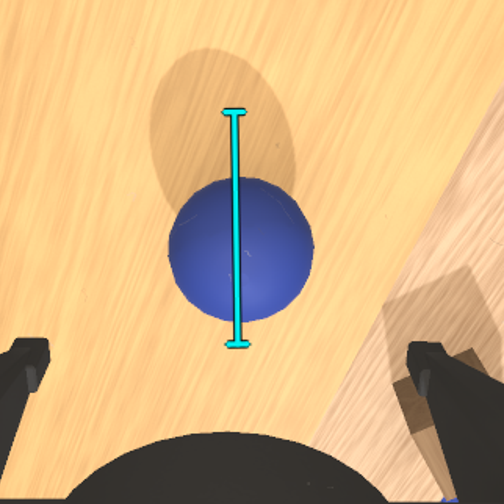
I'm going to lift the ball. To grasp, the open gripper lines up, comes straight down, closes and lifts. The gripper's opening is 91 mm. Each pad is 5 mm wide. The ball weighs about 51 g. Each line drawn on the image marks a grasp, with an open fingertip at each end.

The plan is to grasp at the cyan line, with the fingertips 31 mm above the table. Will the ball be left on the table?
No.
